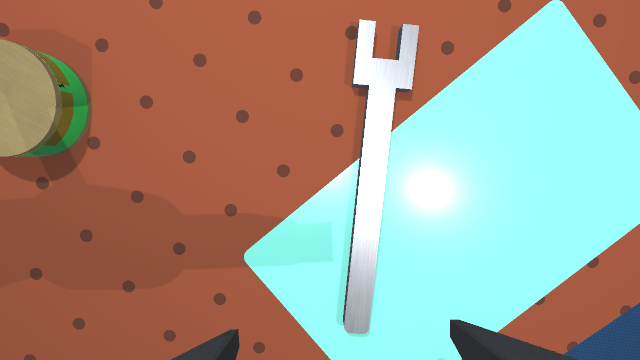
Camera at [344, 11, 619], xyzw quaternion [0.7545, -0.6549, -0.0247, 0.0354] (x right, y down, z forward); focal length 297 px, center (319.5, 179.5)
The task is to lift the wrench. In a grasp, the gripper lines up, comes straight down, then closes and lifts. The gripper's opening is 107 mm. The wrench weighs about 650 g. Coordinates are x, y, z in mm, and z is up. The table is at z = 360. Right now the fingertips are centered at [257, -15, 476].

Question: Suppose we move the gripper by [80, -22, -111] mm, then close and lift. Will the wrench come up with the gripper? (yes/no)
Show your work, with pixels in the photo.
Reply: Open fingertips: [309, 173] and [434, 168]
Their height above the table: 5 mm
Way in: clear.
The fingers overlap it by 8 mm from their tips.
Width at the pads: 23 mm
Once gripped, the pads press on it about 5° from head-on.
Weight: about 650 g
Center of mass: [372, 170], 1 mm horizontally from the middle of where it's gripped
The pads can hold that.
Answer: yes

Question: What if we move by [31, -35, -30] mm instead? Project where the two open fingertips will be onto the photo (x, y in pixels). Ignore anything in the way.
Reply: [315, 265] and [493, 258]

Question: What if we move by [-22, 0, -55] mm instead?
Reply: [255, 319] and [409, 312]

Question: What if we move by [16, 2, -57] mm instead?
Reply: [260, 266] and [415, 259]

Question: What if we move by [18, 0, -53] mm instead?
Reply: [262, 264] and [420, 257]

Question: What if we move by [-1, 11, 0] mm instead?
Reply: [217, 337] and [428, 327]

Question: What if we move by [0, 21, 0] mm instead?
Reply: [196, 332] and [408, 322]

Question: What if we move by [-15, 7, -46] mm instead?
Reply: [243, 314] and [404, 307]
